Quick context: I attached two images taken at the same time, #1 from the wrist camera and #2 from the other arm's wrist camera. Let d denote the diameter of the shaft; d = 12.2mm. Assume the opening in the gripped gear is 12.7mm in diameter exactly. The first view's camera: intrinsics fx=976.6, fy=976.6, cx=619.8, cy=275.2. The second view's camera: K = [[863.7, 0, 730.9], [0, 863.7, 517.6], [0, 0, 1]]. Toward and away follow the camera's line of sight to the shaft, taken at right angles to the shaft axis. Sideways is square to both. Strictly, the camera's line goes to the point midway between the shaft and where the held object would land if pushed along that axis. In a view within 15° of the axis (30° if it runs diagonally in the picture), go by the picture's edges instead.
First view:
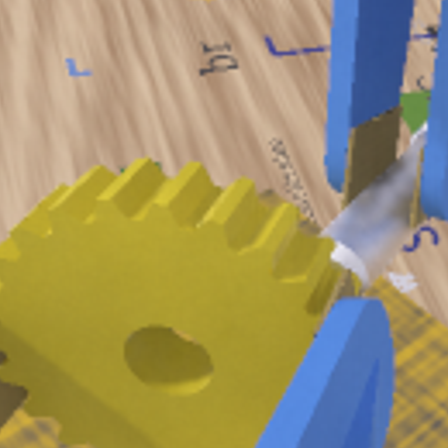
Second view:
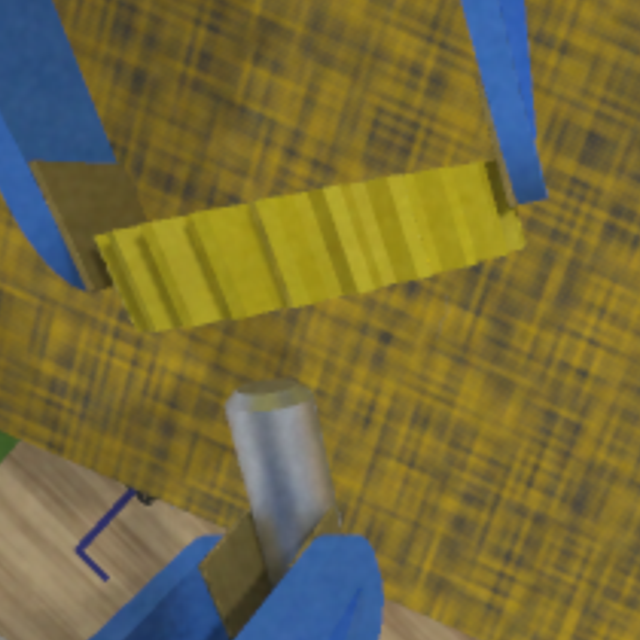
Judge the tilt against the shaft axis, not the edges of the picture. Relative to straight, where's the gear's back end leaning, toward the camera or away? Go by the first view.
It's leaning toward the camera.
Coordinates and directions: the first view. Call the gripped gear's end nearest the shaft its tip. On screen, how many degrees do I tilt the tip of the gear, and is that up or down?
9.6°, down
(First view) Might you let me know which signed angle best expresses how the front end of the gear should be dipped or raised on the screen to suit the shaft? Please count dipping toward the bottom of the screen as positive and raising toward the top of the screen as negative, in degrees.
+9.6°
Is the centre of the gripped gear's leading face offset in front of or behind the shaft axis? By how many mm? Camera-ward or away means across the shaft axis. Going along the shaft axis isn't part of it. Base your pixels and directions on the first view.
9.3 mm behind
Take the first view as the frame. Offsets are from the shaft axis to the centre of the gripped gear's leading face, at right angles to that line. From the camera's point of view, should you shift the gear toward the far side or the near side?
The near side
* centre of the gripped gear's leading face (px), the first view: (200, 312)
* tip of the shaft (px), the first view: (328, 278)
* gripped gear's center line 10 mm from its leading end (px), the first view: (173, 353)
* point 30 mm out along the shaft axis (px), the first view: (229, 385)
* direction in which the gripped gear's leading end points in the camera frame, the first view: [0.03, -0.56, 0.83]
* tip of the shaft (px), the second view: (266, 386)
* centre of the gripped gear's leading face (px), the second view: (343, 283)
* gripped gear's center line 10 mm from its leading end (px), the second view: (318, 211)
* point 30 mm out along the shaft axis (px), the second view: (215, 171)
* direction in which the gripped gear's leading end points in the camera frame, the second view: [0.18, 0.90, 0.39]
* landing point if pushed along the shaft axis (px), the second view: (362, 383)
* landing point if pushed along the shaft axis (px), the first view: (251, 266)
